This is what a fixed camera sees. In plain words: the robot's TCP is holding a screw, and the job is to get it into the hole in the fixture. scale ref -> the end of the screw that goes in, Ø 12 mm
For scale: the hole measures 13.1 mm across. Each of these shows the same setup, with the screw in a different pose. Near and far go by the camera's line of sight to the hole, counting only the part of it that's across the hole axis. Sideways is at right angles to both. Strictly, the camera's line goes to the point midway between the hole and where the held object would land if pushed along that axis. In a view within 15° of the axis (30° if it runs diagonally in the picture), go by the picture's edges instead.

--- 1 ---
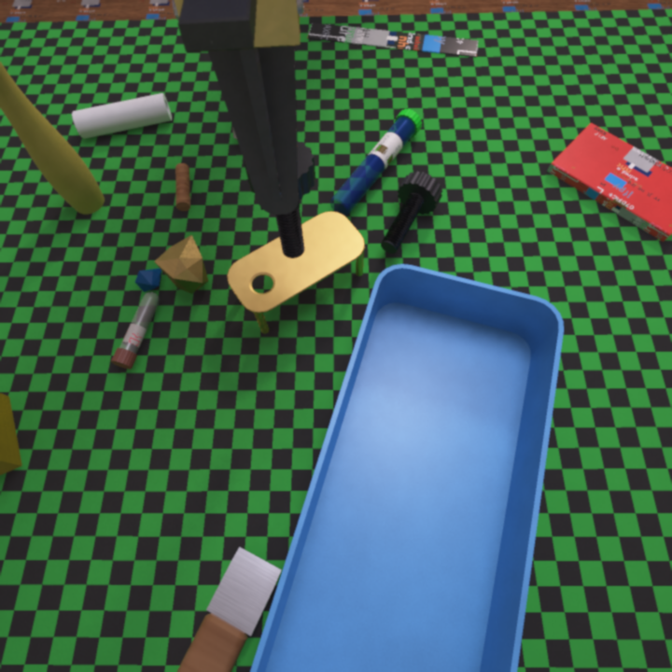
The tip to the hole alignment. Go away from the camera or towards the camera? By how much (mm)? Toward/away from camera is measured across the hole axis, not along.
away, 9.1 mm
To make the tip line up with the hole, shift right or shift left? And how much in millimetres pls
left, 21.1 mm
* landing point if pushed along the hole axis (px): (300, 287)
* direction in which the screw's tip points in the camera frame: [0.03, 0.52, 0.86]
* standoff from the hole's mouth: 38.4 mm

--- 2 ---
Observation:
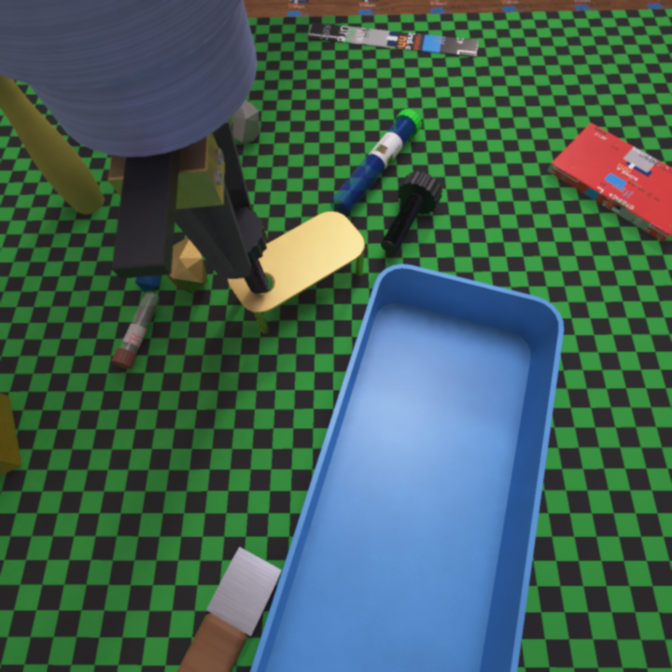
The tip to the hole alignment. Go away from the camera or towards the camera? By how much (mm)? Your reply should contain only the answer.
away, 3.4 mm
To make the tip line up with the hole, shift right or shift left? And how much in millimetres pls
right, 2.2 mm
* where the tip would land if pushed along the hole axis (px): (260, 289)
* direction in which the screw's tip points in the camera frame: [0.06, 0.35, 0.93]
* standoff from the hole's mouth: 4.3 mm

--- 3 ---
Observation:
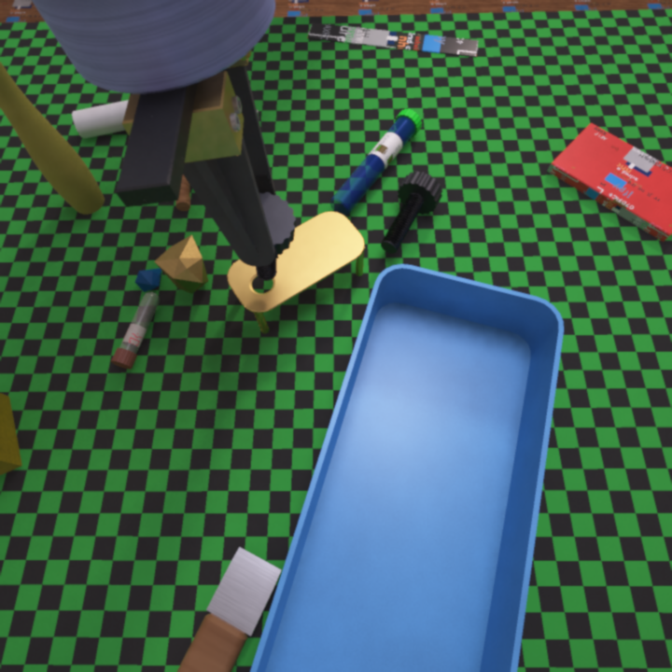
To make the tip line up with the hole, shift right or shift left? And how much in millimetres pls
left, 4.4 mm
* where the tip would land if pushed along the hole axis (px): (269, 282)
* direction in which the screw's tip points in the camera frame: [-0.12, 0.30, 0.95]
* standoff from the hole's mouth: 12.0 mm

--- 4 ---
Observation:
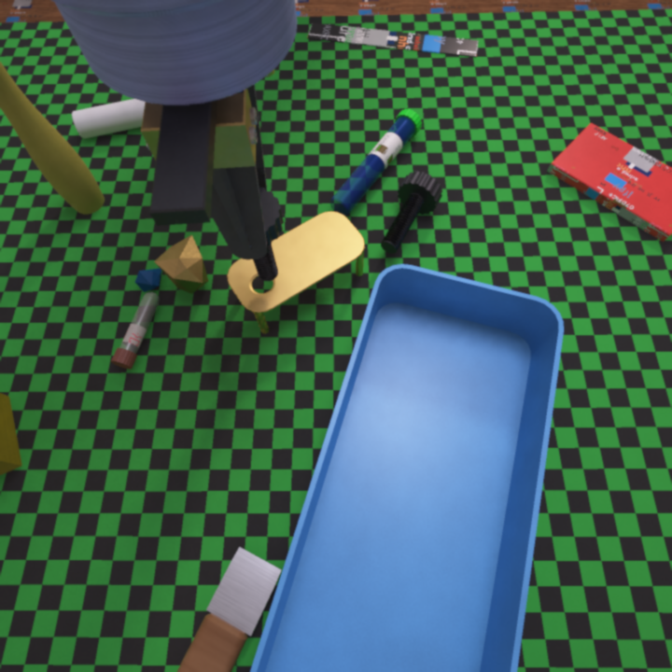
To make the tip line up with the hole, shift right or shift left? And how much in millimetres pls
left, 5.1 mm
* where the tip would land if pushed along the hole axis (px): (271, 282)
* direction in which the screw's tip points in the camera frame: [0.02, 0.39, 0.92]
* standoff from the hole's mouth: 11.1 mm

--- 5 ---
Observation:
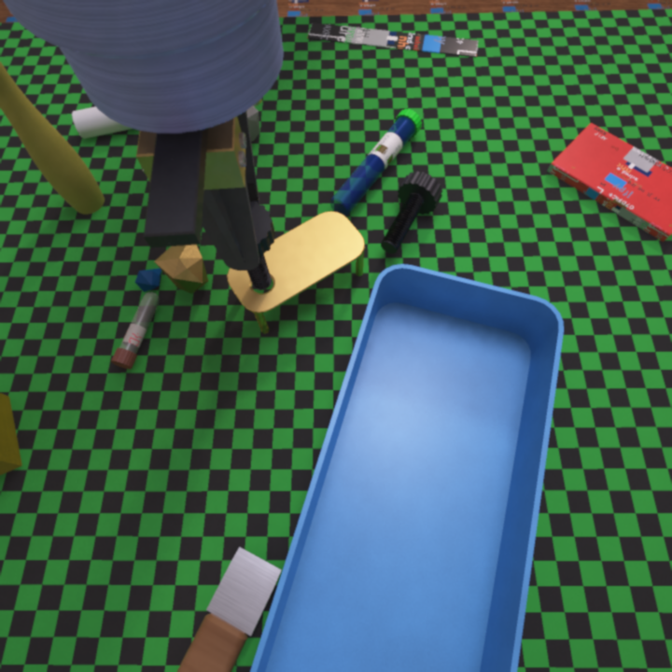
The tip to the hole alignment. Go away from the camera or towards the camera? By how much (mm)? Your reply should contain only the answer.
0.0 mm
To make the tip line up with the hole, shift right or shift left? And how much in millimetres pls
0.0 mm
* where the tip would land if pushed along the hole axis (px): (262, 283)
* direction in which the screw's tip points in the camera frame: [0.02, 0.39, 0.92]
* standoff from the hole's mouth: 1.7 mm

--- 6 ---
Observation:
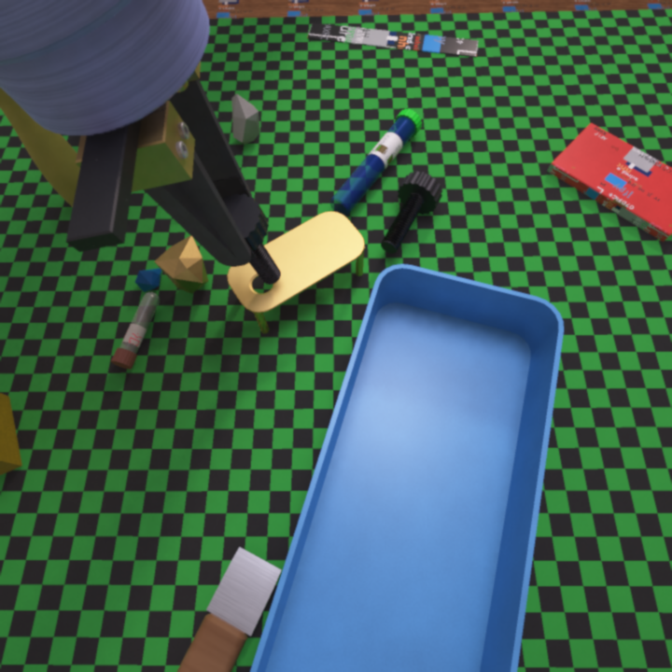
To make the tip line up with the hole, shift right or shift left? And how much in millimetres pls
left, 6.5 mm
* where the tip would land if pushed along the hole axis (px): (273, 282)
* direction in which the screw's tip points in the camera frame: [0.21, 0.37, 0.91]
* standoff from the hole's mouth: 7.2 mm
